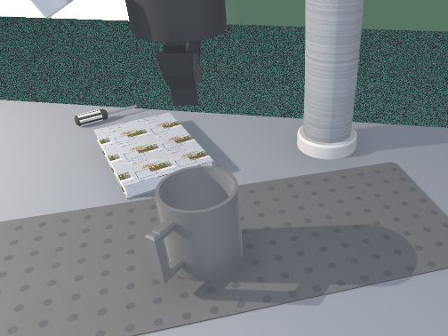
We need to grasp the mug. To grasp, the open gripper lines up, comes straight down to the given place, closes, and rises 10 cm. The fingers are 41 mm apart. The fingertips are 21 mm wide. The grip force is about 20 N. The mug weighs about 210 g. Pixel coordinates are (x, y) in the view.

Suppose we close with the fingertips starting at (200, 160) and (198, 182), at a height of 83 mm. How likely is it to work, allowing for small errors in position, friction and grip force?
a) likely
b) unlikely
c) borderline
a
